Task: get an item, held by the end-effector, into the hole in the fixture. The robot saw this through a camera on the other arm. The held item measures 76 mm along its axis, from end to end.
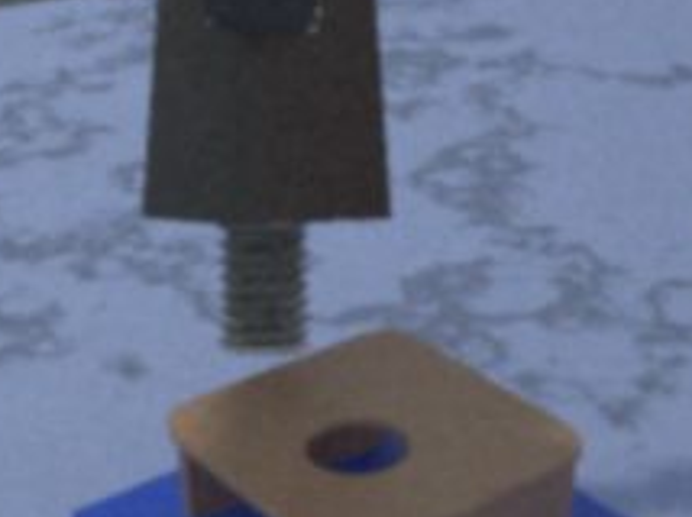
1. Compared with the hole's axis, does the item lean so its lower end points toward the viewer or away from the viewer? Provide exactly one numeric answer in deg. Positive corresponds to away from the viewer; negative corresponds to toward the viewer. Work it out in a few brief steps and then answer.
If it were straight, the item would be seen about 62° from end-on
It's seen about 82° from end-on
Its tail end leans 82 - 62 = 20° away from the viewer, so its lower end points toward the viewer
Final answer: -20

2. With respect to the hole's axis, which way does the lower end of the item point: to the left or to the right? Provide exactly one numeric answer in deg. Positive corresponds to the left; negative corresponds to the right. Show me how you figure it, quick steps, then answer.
Lower end at (264, 349)
30 mm back along its center line: (264, 160)
If it were straight, that would be at (255, 174)
The difference has a component of 7.7 px to the right
At about 6.36 px/mm, that's 7.7 / 6.36 = 1.2 mm
Its tail end leans asin(1.2 / 30) = 2° that way, so its lower end points to the left
Final answer: 2

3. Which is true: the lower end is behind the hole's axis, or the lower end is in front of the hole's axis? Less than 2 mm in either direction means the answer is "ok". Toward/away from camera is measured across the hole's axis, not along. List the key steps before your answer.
Lower end at (264, 349), hole at (356, 444)
Gap along the axis ≈ 5.0 mm
Pushed straight in, it lands at (265, 375)
Its miss has a component of 72.0 px away from the viewer
Scale that way ≈ 3.16 px/mm
Offset = 72.0 / 3.16 = 22.8 mm
Final answer: Behind

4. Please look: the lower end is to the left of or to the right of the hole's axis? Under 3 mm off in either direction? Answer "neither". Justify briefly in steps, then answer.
Lower end at (264, 349), hole at (356, 444)
Gap along the axis ≈ 5.0 mm
Pushed straight in, it lands at (265, 375)
Its miss has a component of 89.3 px to the left
Scale that way ≈ 6.12 px/mm
Offset = 89.3 / 6.12 = 14.6 mm
Final answer: Left
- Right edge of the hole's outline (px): (409, 442)
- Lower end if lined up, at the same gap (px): (356, 416)
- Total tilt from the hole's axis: 20°
